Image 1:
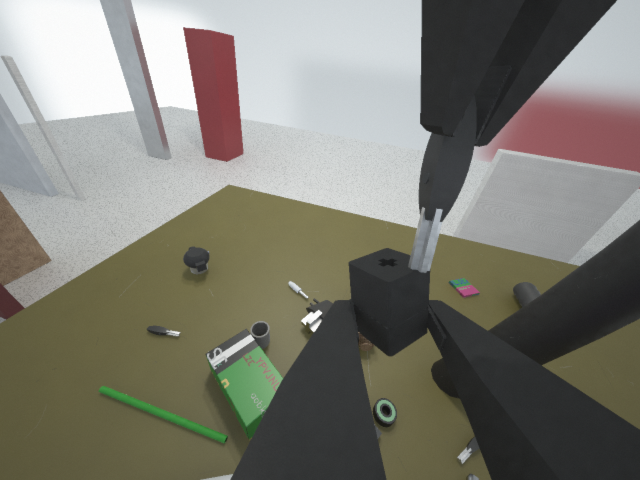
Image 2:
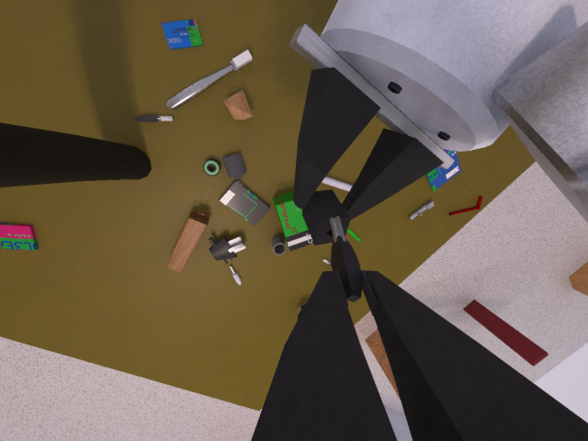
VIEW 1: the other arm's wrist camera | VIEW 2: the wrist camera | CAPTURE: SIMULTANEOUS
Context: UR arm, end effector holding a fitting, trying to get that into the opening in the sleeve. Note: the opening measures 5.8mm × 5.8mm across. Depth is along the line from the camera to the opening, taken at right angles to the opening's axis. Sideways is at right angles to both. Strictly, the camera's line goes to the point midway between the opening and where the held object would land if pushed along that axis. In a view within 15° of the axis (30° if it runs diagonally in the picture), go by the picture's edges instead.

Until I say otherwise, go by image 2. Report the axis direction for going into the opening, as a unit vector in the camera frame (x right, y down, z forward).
[-0.25, -0.68, 0.69]

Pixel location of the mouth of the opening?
[331, 232]

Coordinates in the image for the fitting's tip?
[334, 219]

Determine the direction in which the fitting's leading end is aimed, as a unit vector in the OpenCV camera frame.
[-0.01, -0.65, 0.76]

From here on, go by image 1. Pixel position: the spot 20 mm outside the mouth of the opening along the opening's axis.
[386, 193]

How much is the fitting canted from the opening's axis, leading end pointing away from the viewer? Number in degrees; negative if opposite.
-9

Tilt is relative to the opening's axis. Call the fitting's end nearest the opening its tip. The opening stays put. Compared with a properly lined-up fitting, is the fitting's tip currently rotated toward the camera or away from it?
The tip is rotated 9° toward the camera.

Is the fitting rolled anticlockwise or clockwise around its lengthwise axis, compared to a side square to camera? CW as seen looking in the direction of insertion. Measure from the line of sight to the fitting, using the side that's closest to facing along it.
anticlockwise

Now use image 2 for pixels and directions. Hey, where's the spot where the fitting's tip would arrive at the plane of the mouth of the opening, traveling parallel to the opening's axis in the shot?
[333, 218]

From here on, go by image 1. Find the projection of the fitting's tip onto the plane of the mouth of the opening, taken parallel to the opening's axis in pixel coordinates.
[418, 273]

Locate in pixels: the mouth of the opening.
[387, 262]

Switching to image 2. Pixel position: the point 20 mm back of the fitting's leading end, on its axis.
[342, 252]

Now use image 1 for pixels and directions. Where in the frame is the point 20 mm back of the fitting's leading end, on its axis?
[438, 190]

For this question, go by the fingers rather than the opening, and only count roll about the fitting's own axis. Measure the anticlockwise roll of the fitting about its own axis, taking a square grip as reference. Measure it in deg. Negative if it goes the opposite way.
-29

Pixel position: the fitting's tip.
[418, 269]

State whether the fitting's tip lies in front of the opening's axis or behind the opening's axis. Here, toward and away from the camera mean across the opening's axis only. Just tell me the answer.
in front

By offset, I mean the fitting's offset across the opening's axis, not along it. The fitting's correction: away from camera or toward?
Away from the camera.

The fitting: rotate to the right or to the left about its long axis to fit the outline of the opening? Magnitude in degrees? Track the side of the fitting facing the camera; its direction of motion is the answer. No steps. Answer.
28° right

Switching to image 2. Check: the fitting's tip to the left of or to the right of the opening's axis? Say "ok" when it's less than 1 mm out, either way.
right

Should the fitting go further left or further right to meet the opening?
left
